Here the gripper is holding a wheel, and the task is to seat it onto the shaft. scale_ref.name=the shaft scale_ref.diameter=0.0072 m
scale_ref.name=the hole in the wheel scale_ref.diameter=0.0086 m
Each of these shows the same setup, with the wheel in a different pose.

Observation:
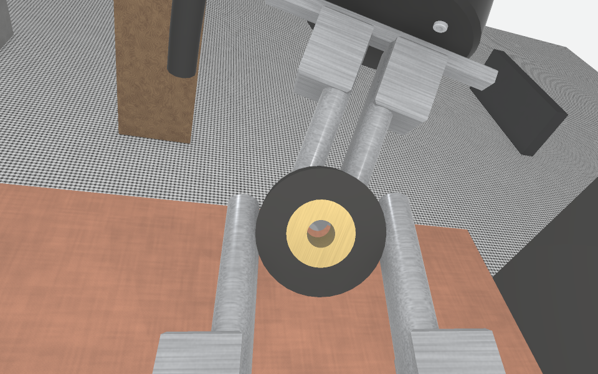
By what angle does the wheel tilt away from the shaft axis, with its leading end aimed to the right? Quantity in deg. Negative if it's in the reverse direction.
-1
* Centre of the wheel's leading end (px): (317, 224)

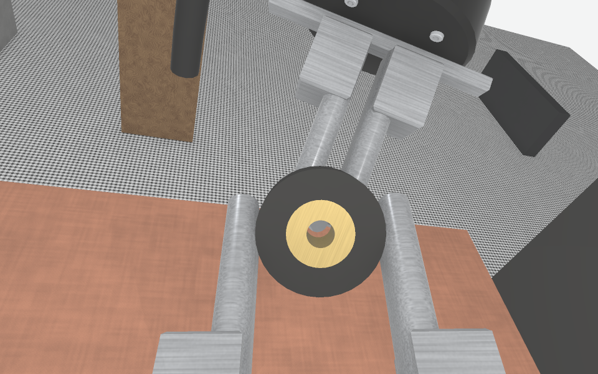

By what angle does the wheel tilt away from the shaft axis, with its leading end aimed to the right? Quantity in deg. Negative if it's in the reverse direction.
0
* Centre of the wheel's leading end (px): (318, 224)

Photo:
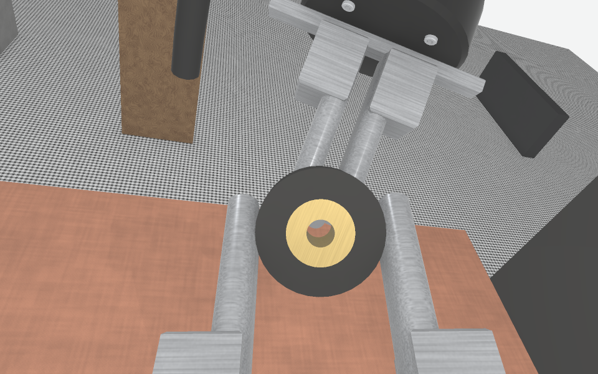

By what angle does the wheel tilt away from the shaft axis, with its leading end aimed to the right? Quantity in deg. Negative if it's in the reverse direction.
0
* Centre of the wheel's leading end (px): (318, 224)

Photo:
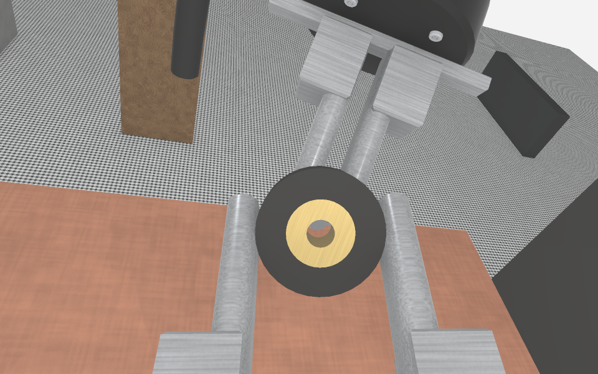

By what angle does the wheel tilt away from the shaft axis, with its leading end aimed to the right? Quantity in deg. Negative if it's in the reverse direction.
0
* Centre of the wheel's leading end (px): (318, 224)

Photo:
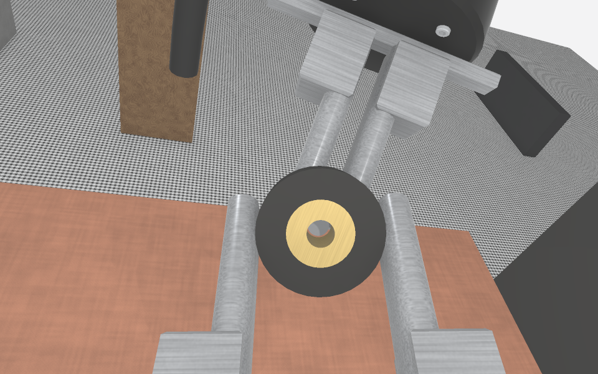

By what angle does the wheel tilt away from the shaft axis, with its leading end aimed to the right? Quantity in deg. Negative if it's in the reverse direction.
0
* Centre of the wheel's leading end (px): (318, 224)

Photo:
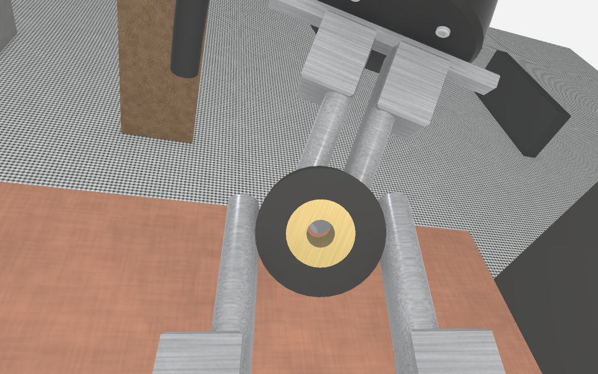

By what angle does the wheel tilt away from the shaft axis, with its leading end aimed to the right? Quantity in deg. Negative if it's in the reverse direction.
0
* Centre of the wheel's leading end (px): (318, 224)

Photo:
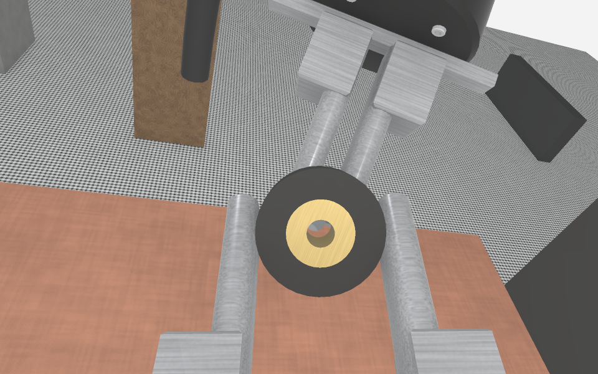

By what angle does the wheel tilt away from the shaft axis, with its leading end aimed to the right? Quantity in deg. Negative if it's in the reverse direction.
-2
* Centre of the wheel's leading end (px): (318, 224)

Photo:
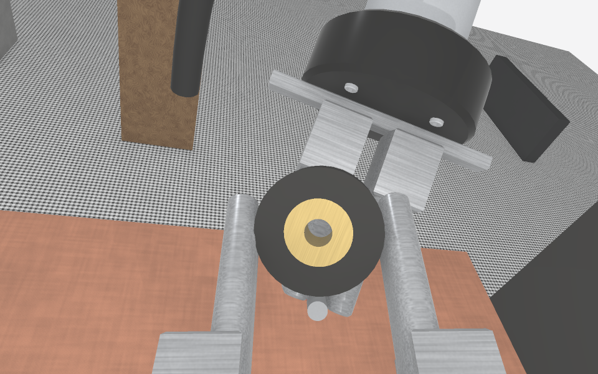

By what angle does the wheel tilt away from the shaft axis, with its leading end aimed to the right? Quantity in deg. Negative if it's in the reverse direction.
6
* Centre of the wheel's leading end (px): (320, 224)
